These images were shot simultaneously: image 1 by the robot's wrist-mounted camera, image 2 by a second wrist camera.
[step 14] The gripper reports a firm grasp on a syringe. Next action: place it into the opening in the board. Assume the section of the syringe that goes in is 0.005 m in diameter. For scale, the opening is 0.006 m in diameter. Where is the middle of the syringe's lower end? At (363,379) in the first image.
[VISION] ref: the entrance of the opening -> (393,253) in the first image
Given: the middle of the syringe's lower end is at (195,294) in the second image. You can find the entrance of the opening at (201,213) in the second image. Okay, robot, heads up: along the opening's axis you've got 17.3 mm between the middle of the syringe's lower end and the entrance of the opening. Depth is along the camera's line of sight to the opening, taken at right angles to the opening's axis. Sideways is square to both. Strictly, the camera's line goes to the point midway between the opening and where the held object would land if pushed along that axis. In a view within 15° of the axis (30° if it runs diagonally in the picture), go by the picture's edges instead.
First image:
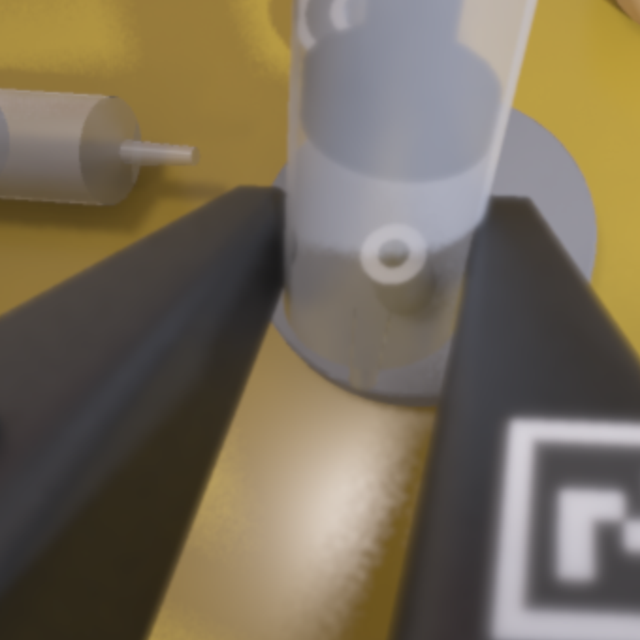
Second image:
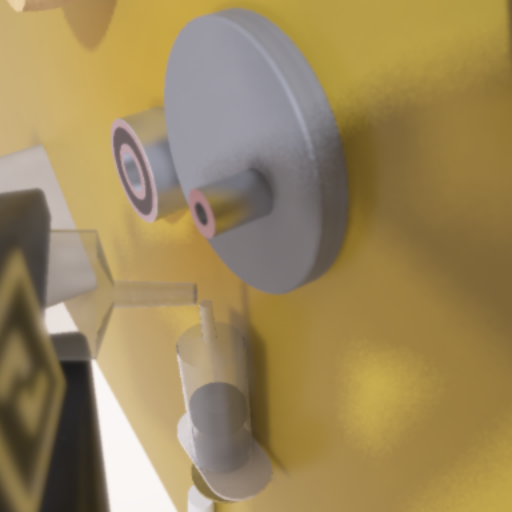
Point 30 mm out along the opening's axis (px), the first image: (362,169)
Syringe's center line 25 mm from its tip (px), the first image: (379,263)
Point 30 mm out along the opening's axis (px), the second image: (81,259)
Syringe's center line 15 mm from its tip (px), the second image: (113,294)
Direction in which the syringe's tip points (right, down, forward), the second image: [1.00, 0.00, 0.09]
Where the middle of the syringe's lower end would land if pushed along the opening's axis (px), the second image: (274,260)
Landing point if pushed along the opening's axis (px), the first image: (383,409)
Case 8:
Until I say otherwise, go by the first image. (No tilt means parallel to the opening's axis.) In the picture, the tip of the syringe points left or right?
left
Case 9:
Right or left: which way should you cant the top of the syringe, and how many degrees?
Left, 21 degrees
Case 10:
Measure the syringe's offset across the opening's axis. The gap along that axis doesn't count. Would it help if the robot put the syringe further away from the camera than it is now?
Yes
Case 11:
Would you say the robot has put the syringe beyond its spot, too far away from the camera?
No
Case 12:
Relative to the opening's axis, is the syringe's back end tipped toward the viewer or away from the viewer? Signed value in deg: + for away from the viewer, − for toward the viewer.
12
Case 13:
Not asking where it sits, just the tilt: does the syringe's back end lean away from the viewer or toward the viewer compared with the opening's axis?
Away
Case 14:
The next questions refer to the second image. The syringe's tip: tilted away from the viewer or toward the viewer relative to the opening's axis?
Toward
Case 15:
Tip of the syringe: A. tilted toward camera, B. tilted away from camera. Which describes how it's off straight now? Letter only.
A
